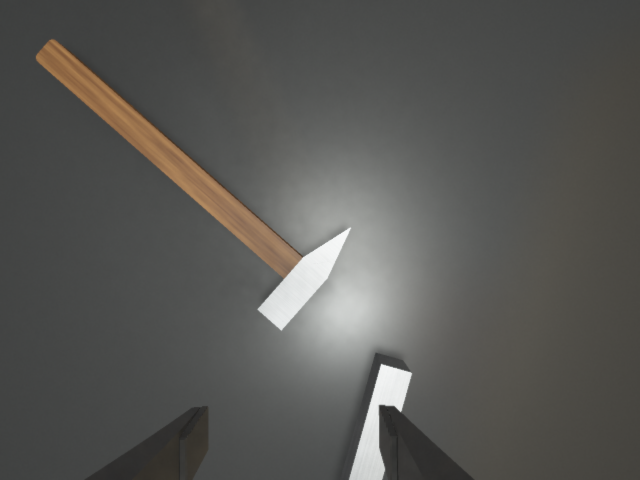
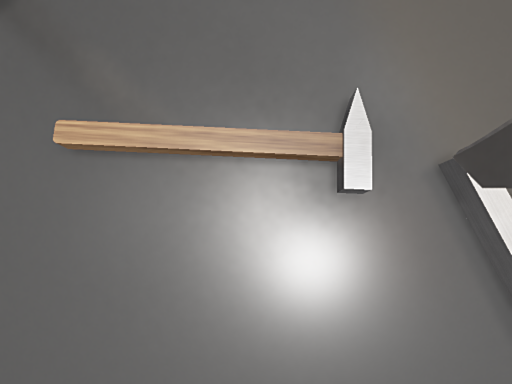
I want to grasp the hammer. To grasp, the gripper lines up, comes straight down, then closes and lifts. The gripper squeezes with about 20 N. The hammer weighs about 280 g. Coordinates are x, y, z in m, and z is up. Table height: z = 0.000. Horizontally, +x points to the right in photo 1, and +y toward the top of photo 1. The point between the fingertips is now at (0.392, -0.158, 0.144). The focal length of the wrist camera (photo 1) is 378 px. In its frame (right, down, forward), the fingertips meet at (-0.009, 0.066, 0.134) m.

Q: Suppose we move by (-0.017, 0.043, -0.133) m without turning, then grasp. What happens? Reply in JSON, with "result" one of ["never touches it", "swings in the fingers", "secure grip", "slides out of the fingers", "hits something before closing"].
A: {"result": "hits something before closing"}

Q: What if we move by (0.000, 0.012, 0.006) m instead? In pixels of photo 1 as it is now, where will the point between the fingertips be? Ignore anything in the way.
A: (292, 398)

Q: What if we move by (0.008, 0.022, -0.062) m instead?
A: (317, 324)
